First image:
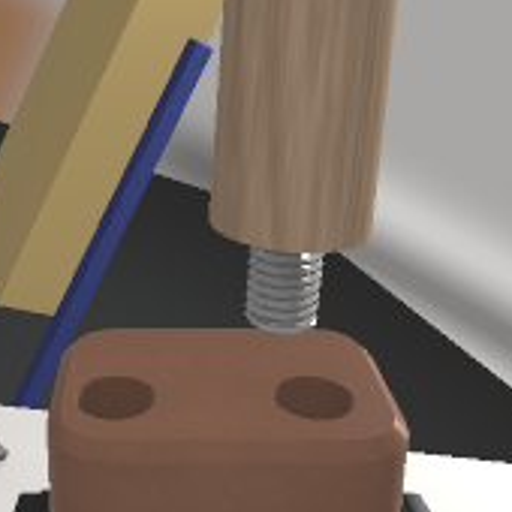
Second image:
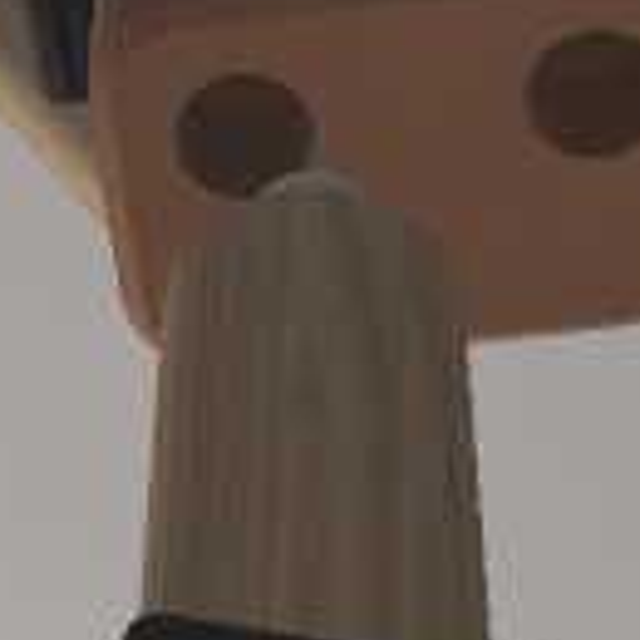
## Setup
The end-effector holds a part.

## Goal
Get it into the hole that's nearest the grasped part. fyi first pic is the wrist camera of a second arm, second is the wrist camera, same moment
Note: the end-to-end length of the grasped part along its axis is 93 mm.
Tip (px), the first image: (280, 318)
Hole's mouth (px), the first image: (313, 397)
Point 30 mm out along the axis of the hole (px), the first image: (327, 190)
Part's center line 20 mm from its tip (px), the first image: (292, 179)
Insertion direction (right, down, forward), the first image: [0.00, 0.96, 0.29]
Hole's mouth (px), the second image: (244, 137)
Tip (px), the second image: (312, 225)
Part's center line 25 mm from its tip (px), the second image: (313, 403)
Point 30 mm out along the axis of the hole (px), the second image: (250, 332)
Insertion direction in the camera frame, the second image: [0.04, -0.44, 0.90]
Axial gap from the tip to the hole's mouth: 0.0107 m
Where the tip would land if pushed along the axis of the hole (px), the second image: (308, 161)
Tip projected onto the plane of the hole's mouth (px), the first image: (276, 386)
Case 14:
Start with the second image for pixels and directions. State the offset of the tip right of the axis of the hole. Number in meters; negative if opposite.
0.0049
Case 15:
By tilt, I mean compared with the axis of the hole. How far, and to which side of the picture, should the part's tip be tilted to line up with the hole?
2° to the left
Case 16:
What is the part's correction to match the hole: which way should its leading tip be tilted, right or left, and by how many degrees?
Left, 2 degrees
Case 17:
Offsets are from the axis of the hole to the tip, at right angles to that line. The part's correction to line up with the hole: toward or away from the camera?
Toward
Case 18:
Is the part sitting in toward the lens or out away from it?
out
